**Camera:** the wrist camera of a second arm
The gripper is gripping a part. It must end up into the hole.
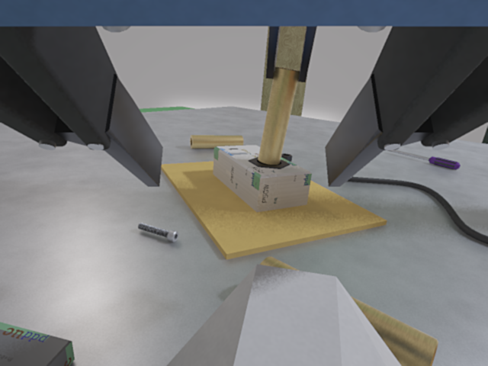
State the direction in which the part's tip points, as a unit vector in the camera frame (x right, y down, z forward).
[-0.16, 0.90, 0.40]
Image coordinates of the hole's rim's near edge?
x=268, y=165
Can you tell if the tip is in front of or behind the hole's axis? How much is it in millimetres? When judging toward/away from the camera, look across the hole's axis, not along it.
Unclear from this view: probably between 11 mm in front and 4 mm behind. I'd look again from closer, or from another side.
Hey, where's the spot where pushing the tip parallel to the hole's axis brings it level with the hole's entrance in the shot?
x=268, y=161
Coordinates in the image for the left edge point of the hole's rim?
x=256, y=160
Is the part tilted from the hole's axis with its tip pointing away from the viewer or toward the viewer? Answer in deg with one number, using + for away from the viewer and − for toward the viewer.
3
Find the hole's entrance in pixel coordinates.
x=269, y=161
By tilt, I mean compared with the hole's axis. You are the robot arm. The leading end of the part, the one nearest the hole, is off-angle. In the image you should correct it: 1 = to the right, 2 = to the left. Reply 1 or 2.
1
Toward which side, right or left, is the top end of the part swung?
right
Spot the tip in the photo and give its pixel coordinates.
x=268, y=160
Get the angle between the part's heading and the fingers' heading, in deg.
5
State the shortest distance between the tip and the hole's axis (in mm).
1
